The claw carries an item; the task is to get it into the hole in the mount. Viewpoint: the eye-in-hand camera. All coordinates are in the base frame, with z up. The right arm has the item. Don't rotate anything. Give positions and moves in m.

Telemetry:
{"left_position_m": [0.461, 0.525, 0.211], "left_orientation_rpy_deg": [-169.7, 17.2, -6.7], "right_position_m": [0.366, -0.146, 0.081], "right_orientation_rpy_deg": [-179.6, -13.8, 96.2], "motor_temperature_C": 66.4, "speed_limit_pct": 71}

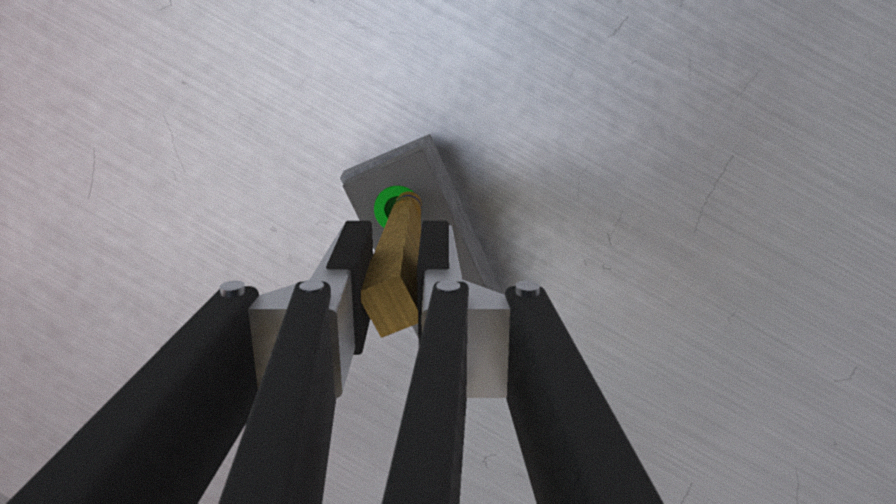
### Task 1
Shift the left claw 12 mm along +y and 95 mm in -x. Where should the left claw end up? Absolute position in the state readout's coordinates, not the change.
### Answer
[0.366, 0.537, 0.211]
